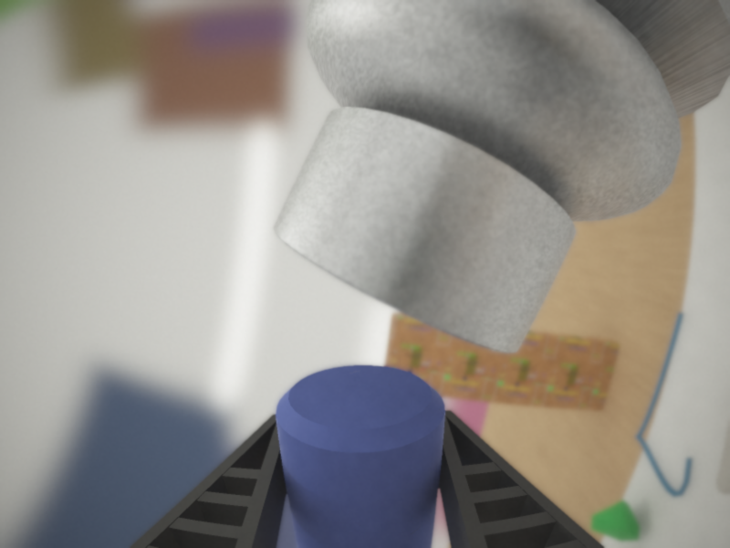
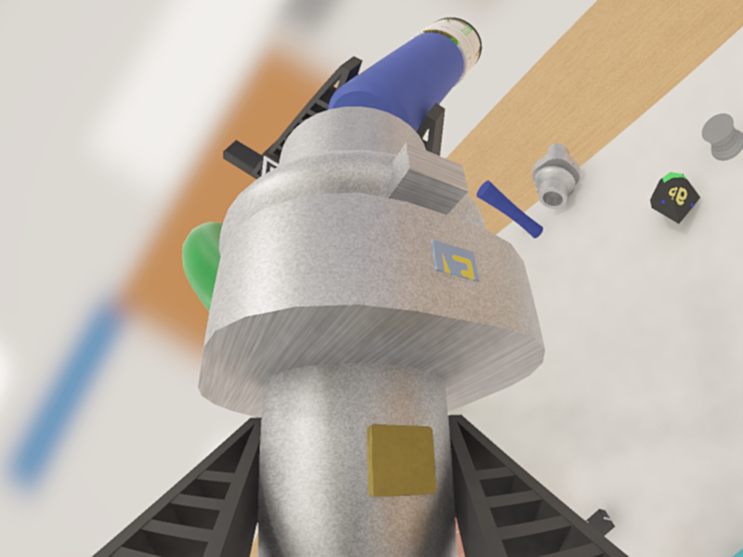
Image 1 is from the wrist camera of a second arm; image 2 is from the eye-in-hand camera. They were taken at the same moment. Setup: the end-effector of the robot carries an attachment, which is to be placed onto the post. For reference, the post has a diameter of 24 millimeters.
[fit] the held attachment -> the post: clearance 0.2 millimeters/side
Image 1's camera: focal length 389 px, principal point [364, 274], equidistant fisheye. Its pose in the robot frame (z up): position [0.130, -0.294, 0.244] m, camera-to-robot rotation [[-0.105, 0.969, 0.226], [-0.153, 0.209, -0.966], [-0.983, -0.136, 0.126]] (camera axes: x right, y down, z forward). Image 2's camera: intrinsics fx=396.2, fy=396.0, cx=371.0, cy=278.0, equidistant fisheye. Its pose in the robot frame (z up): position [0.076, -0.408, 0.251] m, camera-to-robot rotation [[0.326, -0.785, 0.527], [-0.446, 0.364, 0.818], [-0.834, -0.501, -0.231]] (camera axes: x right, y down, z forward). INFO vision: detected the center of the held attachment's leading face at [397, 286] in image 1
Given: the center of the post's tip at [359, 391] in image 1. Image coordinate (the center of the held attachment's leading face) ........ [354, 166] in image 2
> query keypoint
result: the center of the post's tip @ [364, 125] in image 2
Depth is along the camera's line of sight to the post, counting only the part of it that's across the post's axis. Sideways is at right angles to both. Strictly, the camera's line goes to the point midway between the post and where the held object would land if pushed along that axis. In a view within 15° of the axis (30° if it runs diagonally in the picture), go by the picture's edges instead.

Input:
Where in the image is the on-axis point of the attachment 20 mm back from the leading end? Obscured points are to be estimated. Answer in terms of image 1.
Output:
[465, 147]

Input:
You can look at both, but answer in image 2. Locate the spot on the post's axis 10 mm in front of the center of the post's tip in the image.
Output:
[346, 143]

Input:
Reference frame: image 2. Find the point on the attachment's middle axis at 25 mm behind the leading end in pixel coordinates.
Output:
[353, 253]

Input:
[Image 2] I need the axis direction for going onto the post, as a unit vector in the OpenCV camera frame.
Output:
[0.41, -0.70, 0.59]

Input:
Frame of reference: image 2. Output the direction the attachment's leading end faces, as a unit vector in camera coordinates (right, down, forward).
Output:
[-0.03, -0.85, 0.53]

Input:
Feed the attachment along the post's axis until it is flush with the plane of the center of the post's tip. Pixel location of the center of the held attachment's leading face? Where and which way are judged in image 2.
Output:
[379, 138]

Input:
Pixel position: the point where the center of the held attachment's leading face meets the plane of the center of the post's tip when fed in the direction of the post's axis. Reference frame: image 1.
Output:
[396, 393]

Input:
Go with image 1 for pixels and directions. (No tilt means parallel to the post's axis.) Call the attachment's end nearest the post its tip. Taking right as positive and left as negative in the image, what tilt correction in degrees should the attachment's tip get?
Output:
27.0°

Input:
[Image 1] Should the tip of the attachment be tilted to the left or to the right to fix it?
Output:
The tip should be tilted to the right.

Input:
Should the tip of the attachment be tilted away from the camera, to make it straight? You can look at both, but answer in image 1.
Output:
Yes

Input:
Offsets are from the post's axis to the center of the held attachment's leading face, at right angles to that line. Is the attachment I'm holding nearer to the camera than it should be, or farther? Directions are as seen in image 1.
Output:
It's nearer than it should be.

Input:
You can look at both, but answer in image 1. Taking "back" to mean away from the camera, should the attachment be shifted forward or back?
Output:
back

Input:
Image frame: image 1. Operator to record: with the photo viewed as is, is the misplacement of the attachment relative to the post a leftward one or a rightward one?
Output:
Rightward

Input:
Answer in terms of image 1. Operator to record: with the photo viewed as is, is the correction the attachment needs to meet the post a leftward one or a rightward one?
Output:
Leftward
